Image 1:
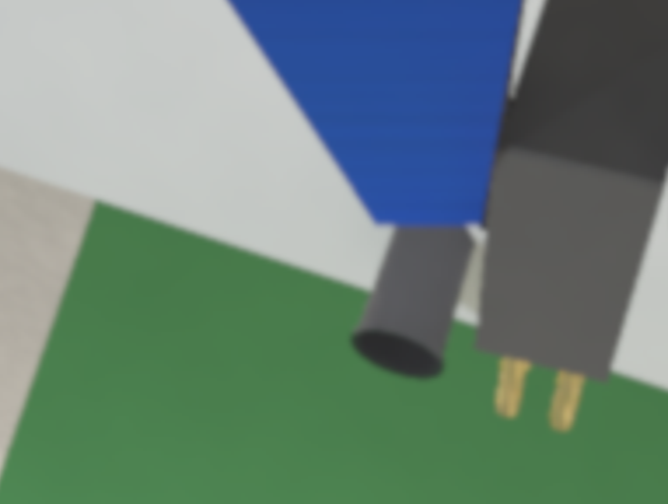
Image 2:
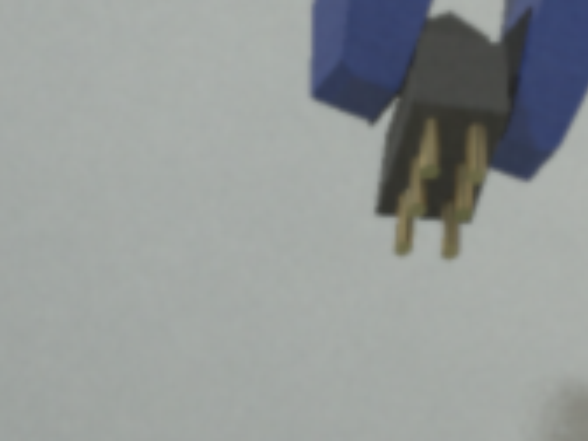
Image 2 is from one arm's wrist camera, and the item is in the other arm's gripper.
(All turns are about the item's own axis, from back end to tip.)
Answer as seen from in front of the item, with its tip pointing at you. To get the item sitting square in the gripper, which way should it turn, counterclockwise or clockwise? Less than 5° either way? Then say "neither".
clockwise
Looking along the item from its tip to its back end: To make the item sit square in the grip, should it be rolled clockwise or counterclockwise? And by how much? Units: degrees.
clockwise, 16°
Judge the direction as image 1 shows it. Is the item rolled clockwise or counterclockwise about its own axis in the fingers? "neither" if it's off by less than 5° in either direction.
clockwise
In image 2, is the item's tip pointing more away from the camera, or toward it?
toward
